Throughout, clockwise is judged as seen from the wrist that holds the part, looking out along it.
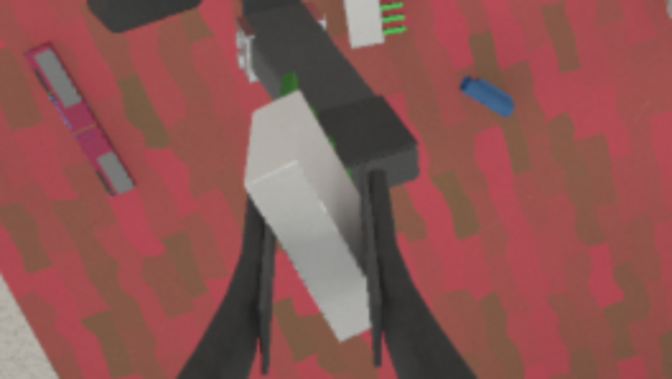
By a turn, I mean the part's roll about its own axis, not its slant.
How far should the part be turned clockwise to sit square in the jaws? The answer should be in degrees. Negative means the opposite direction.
26

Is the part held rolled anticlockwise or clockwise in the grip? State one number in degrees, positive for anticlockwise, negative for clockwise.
26

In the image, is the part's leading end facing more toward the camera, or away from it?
Away
